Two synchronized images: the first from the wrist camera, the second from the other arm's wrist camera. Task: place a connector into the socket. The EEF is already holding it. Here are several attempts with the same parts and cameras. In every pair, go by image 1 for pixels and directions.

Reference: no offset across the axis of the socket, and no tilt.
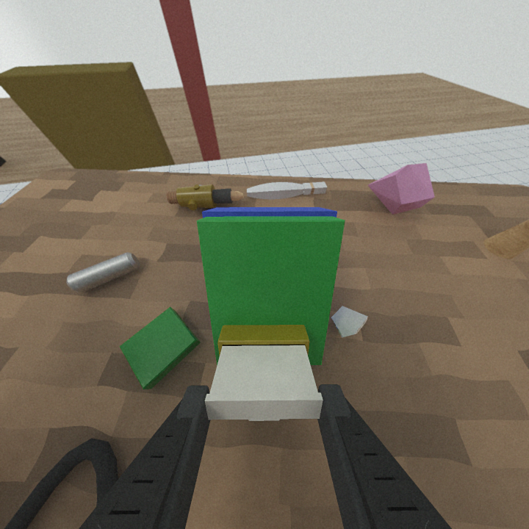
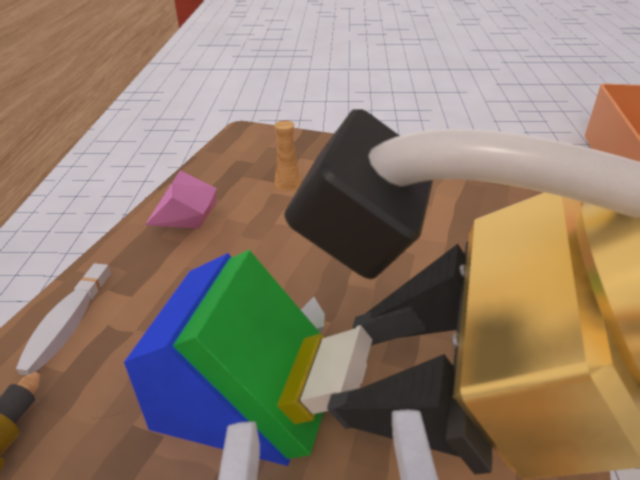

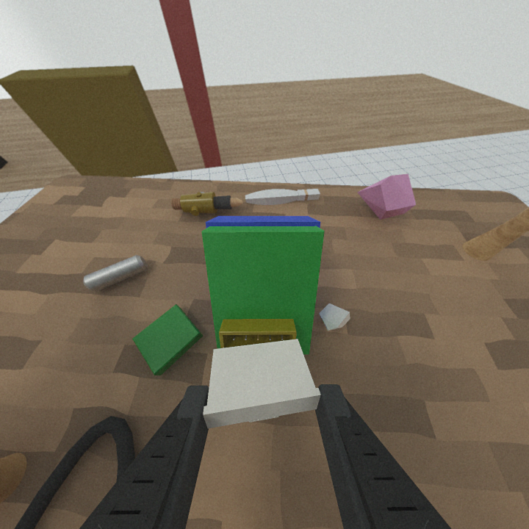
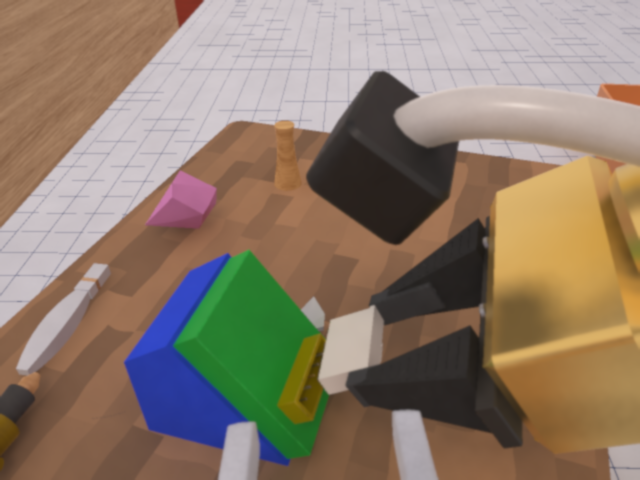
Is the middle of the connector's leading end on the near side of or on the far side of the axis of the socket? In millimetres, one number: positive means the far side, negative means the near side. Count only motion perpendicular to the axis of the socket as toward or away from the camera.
-8

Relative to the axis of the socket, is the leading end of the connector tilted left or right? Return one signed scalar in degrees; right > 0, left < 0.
-8

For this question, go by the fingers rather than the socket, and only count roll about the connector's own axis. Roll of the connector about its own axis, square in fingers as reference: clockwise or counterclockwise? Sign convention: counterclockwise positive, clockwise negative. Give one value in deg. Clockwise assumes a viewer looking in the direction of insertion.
-1

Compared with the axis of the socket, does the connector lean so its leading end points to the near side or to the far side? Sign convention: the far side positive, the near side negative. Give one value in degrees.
-7

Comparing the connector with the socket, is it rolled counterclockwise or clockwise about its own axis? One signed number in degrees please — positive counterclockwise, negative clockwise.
0
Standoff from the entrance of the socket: 12 mm

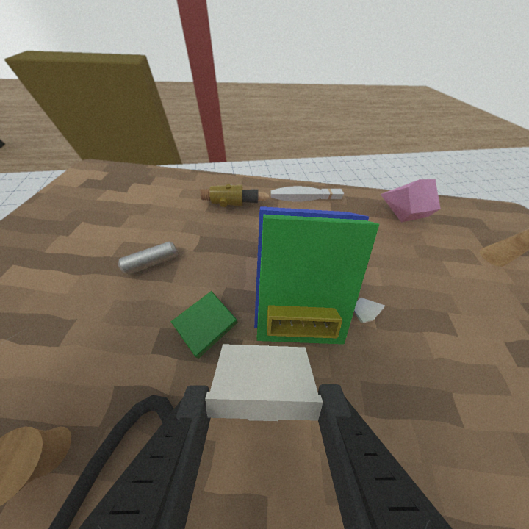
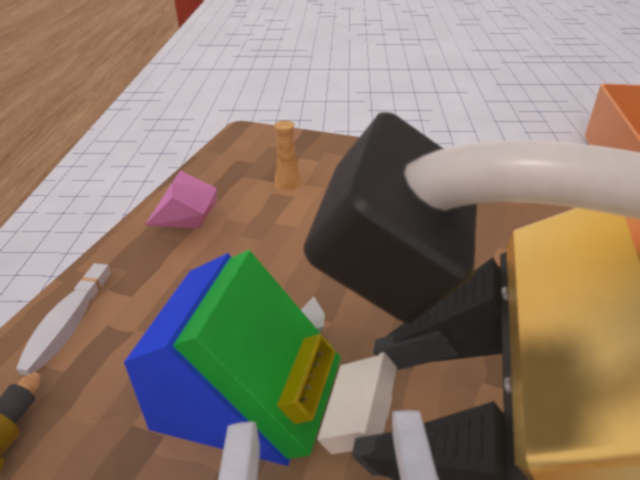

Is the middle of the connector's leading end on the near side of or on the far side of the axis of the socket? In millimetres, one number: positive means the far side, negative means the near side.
-5

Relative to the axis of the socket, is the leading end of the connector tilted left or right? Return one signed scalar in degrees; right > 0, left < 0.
0

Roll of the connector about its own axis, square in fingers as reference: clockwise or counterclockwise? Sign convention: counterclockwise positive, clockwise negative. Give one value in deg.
-3

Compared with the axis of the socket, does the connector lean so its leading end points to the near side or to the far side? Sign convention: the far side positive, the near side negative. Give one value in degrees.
0

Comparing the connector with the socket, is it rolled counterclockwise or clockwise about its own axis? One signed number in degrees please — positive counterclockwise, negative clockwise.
0
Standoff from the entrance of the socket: 17 mm

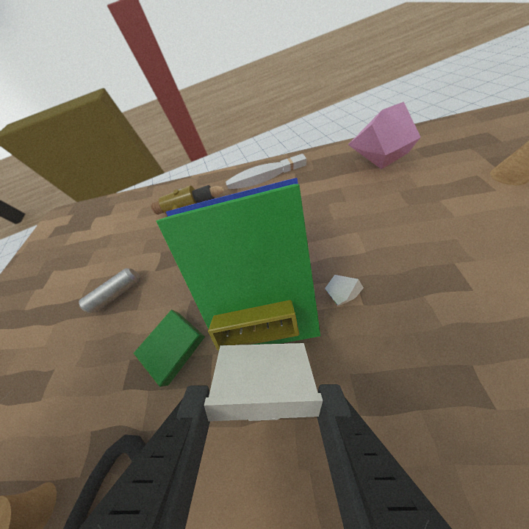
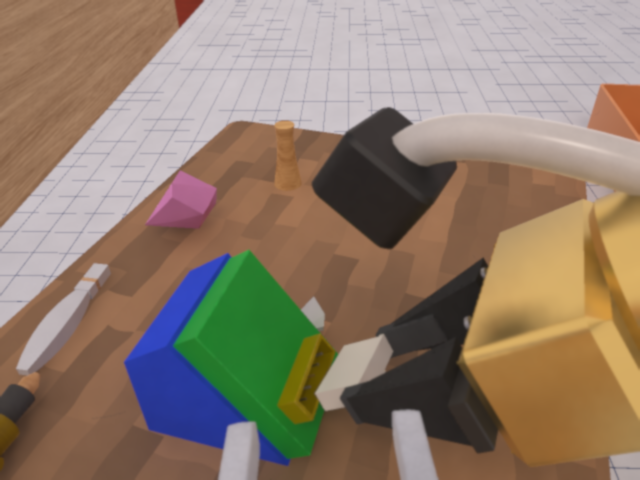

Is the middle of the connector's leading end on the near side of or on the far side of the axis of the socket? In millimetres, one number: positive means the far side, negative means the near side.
+5

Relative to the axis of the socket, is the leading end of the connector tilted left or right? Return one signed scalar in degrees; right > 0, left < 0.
-1

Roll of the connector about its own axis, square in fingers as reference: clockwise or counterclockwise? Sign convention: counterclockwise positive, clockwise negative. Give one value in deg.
0

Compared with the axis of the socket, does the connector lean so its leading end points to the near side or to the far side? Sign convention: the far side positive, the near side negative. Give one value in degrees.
-2

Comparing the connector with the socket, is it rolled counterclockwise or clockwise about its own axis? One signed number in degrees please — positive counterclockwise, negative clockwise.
-13
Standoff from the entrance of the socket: 5 mm

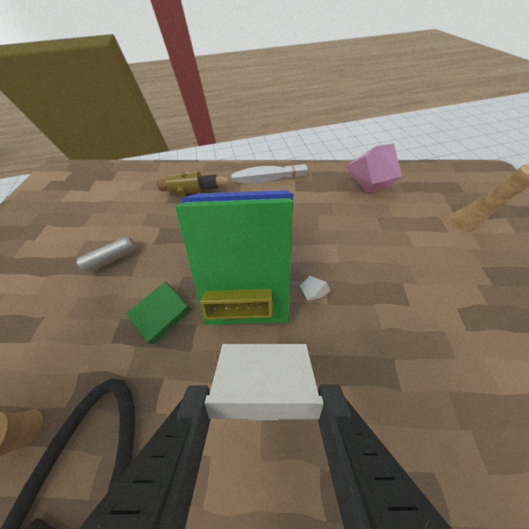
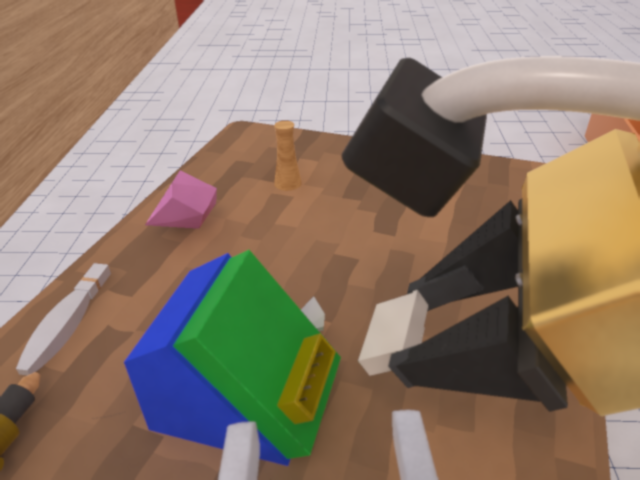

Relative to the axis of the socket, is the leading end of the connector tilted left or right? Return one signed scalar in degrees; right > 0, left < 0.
+1

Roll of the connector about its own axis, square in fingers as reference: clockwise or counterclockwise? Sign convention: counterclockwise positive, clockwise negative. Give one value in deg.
0

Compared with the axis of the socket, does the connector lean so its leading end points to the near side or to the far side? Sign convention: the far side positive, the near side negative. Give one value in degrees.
0

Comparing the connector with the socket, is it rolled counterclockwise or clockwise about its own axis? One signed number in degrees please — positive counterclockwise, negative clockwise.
-2
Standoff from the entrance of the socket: 24 mm

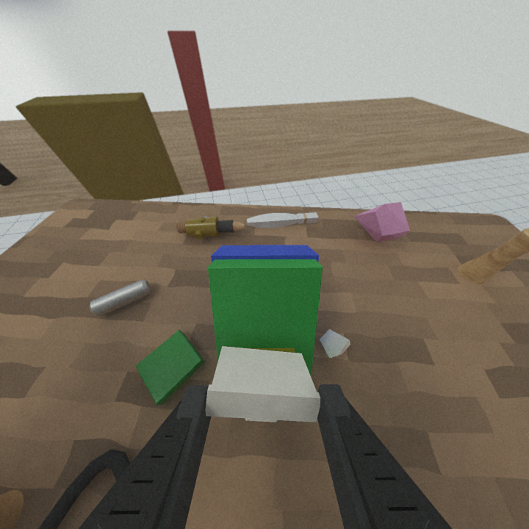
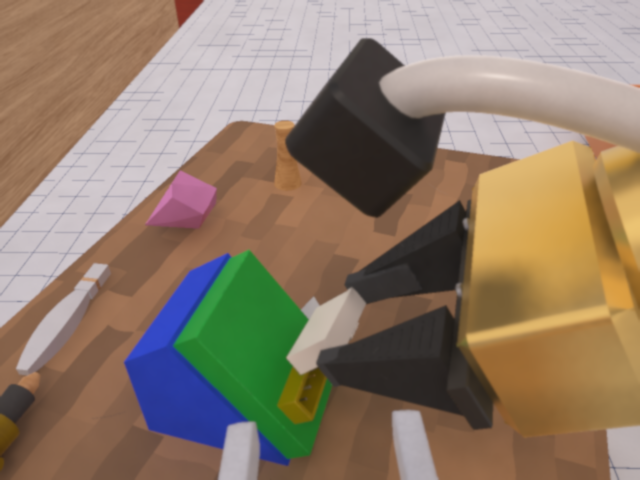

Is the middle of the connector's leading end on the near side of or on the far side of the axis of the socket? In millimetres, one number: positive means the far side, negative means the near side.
-18

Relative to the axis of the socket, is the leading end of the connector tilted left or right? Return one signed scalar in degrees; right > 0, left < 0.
-3

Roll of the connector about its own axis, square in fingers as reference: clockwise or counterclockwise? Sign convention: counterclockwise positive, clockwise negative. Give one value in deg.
-9

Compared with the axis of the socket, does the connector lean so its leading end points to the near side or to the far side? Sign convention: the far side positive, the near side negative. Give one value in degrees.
+7

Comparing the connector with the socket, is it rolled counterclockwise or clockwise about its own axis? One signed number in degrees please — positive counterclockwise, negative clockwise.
-9
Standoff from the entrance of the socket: 9 mm
